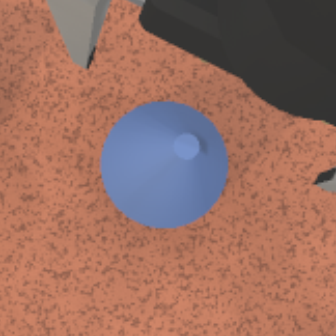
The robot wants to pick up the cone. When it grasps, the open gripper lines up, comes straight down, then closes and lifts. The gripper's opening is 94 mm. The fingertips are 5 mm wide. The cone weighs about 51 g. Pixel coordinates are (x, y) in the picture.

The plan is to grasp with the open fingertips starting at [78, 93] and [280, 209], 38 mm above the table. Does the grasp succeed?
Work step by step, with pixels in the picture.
Way in: clear.
The fingers overlap it by 17 mm from their tips.
Width at the pads: 24 mm
Once gripped, the pads press on it about 25° from head-on.
Weight: about 51 g
Center of mass: [170, 159], 1 mm horizontally from the middle of where it's gripped
The pads can hold that.
Answer: Yes
